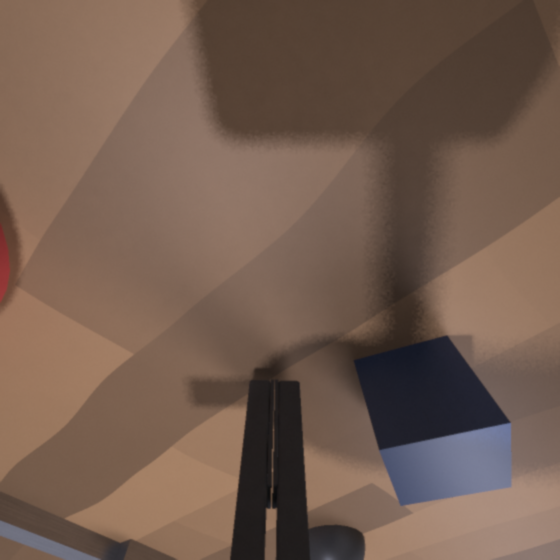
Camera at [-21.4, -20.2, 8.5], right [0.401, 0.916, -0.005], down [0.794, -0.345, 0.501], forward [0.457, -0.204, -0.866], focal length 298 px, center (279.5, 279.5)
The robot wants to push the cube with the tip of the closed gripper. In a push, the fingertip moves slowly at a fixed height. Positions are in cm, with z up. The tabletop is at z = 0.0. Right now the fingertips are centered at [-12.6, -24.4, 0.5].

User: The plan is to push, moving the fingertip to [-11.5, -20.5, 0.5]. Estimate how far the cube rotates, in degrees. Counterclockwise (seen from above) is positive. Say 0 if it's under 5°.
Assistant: -23

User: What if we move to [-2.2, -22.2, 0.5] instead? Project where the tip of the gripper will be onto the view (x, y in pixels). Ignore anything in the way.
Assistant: [389, 501]
